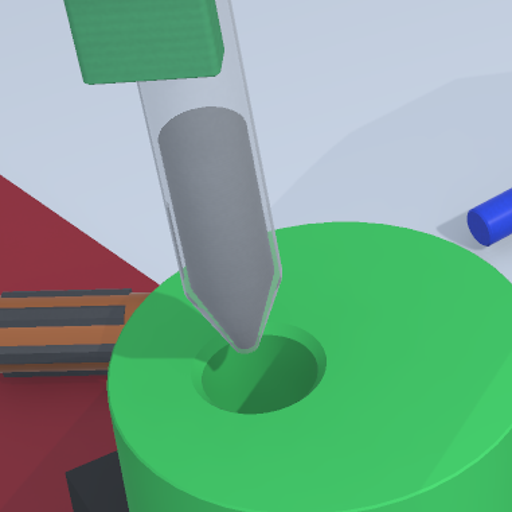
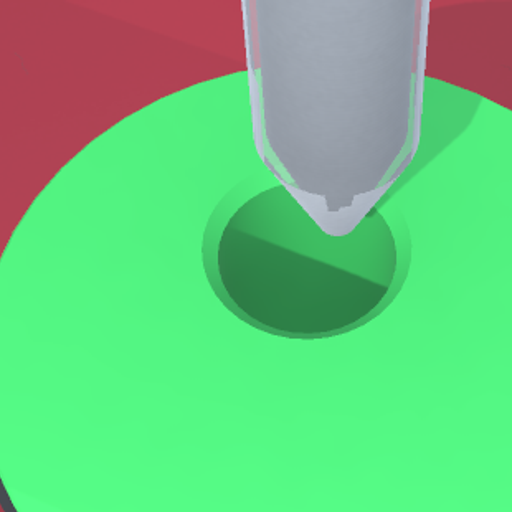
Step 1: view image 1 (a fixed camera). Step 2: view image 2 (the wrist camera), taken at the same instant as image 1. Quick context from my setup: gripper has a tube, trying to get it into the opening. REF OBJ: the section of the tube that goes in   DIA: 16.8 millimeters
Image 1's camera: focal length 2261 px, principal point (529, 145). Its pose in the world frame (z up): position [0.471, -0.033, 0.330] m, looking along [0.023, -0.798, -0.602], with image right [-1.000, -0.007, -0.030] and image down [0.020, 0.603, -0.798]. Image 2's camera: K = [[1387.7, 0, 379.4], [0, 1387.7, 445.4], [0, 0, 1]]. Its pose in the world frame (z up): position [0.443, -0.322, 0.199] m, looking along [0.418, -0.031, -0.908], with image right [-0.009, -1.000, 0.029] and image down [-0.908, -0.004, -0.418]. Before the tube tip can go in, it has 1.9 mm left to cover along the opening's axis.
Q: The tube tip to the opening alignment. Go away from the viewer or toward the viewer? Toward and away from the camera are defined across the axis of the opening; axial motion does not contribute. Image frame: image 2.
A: Toward
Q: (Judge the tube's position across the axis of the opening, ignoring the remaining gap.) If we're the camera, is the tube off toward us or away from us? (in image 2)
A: away from us
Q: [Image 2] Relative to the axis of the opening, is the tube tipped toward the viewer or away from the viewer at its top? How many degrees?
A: 3° away
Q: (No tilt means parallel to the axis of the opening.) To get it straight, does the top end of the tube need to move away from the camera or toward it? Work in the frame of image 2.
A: Toward
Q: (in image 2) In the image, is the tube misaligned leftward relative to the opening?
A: No
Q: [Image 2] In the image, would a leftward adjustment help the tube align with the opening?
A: Yes
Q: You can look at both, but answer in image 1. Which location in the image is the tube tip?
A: (246, 345)
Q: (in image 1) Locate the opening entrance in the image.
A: (258, 366)
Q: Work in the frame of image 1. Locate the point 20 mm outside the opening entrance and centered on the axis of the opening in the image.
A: (246, 277)
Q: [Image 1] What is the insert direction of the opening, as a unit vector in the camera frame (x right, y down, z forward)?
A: [0.03, 0.80, 0.60]
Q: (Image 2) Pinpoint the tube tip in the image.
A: (337, 220)
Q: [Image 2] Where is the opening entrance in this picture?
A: (307, 247)
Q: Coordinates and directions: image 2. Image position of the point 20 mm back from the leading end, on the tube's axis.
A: (336, 95)
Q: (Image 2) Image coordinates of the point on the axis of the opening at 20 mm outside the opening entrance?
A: (303, 134)
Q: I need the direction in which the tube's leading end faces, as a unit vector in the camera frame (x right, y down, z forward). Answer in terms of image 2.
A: [-0.02, 0.46, 0.89]
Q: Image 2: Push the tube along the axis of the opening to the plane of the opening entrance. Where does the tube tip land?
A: (337, 230)
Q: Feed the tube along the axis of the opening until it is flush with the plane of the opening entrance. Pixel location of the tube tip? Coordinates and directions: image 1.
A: (247, 353)
